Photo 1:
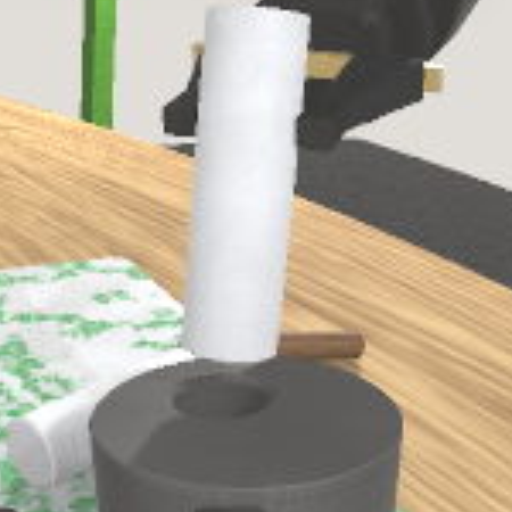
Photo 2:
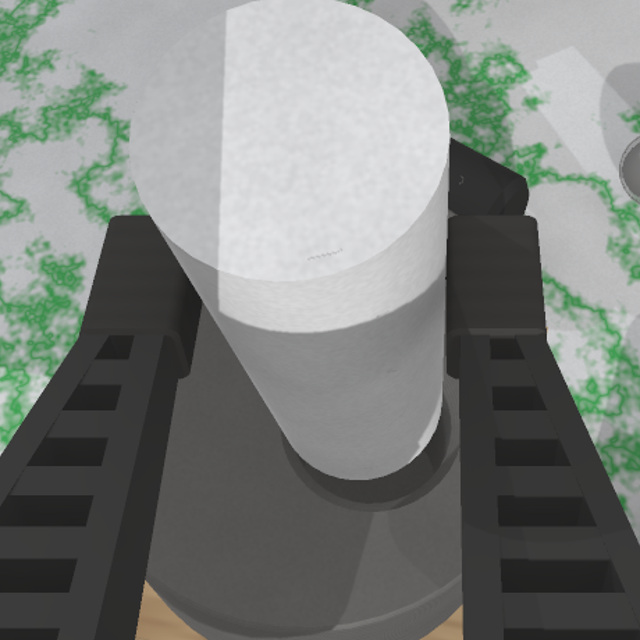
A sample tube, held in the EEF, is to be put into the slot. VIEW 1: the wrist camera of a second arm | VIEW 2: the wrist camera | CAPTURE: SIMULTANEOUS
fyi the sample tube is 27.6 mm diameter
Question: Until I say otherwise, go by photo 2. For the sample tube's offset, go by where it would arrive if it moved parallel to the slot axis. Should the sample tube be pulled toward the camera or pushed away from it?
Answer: pushed
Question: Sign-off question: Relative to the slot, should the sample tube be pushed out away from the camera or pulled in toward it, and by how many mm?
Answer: Out away from the camera, 0.9 mm
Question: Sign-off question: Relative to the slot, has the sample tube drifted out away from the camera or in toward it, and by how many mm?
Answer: In toward the camera, 0.9 mm
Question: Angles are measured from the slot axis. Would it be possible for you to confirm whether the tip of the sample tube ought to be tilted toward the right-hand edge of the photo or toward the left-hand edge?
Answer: It ought to be tilted toward the left-hand edge.
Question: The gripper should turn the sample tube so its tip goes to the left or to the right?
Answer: So the tip goes to the left.
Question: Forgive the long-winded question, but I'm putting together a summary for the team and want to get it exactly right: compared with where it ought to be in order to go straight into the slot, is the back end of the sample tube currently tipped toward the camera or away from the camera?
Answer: Toward
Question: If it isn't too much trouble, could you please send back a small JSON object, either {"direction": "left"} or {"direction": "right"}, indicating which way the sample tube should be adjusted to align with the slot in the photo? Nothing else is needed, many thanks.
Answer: {"direction": "right"}
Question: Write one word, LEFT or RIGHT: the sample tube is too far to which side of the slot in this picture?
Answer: LEFT
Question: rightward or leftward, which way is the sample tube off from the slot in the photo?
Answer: leftward
